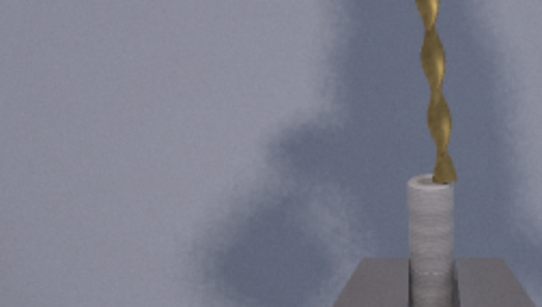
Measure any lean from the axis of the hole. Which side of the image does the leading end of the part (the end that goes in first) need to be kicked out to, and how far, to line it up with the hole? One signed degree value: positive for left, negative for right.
5°
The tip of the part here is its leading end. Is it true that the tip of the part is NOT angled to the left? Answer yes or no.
yes
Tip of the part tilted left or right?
Right
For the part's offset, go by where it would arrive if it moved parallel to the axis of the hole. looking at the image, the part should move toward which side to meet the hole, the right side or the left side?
the left side
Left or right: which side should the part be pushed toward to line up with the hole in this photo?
left
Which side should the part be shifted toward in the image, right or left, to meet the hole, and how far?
Left, 2.3 mm
